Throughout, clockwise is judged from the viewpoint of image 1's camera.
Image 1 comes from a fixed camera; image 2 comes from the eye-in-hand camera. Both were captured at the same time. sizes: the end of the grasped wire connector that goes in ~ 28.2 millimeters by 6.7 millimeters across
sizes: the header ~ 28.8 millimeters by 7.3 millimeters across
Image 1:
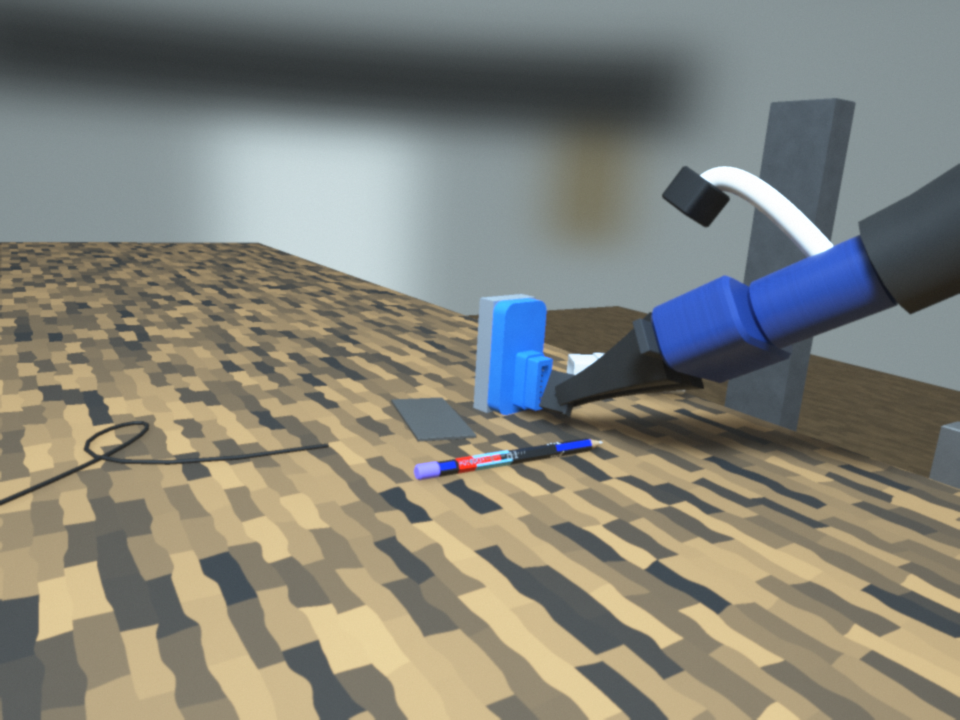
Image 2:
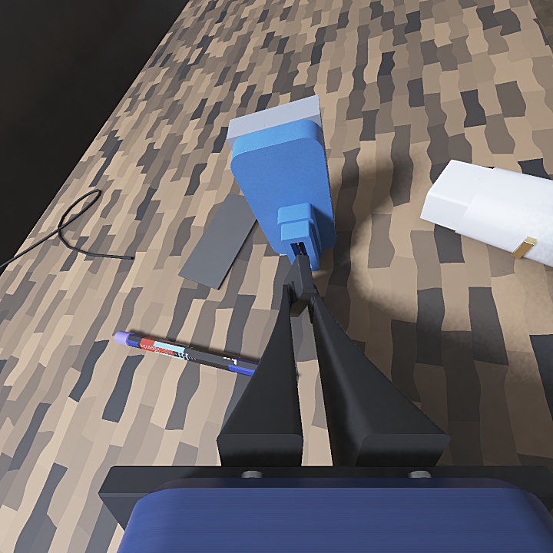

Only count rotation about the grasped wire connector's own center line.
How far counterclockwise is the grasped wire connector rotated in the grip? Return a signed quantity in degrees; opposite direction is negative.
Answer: -13

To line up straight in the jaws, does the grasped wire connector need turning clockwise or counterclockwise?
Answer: counterclockwise
